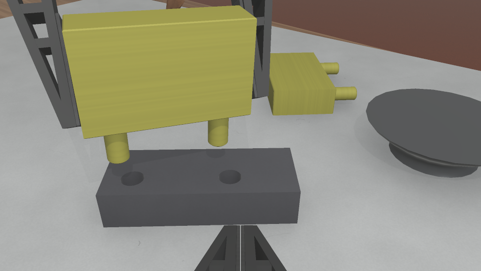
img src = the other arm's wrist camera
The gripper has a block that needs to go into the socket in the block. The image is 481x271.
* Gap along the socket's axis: 12 mm
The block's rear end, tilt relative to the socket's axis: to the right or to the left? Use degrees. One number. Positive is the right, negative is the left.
2
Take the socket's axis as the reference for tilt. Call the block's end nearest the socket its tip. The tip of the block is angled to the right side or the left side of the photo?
It is angled to the left side.
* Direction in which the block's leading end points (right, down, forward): [-0.04, 0.84, 0.54]
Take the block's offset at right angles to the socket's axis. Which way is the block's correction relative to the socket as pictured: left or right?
Right
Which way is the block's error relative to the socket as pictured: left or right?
Left
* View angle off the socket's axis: 52°
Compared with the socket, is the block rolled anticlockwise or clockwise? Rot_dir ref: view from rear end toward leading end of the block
Anticlockwise
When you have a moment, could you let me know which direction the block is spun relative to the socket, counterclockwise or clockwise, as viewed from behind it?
Counterclockwise
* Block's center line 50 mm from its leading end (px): [162, 25]
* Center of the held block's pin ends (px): [170, 149]
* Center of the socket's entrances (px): [181, 177]
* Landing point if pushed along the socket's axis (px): [172, 173]
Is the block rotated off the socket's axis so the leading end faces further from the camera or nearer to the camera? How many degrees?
Further, 1°
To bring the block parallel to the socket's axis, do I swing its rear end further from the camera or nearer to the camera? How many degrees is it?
Further, 1°
